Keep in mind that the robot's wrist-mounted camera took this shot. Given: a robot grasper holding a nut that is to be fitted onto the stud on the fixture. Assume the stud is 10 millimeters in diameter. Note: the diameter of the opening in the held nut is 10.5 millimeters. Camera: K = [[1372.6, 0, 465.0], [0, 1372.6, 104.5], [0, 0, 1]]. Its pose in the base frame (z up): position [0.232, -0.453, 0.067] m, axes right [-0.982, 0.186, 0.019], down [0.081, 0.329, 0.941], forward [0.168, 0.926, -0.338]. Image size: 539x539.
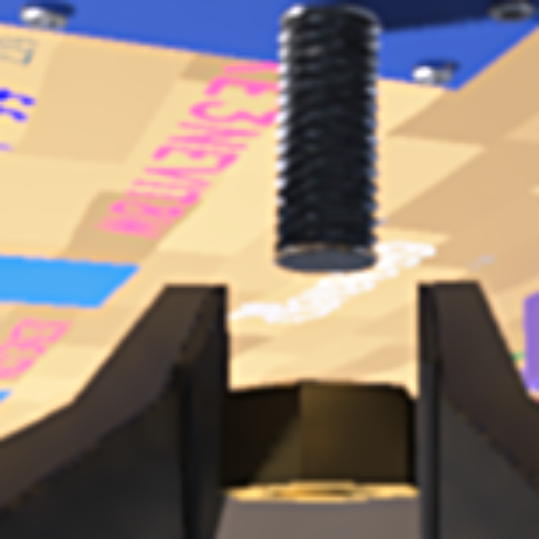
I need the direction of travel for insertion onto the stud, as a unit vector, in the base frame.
[0.00, 0.00, -1.00]
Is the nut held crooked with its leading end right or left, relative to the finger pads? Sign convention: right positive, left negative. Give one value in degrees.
0
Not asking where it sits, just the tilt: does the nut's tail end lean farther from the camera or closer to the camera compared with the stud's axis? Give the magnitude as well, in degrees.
0 degrees
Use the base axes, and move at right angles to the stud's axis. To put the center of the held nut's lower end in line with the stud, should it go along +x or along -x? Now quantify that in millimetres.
0.2 mm -x
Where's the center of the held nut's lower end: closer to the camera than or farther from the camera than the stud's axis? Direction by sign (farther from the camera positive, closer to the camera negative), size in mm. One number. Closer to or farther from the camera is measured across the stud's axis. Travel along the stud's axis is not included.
0.1
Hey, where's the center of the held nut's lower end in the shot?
[322, 393]
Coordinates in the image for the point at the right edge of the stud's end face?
[379, 264]
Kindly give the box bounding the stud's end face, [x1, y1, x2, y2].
[273, 251, 379, 276]
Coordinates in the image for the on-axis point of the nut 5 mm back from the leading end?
[321, 451]
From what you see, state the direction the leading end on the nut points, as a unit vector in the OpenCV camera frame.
[-0.02, -0.94, 0.34]
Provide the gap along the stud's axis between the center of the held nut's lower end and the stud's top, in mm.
11.6
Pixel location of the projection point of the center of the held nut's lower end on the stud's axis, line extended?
[324, 393]
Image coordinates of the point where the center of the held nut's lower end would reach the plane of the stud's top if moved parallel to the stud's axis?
[324, 264]
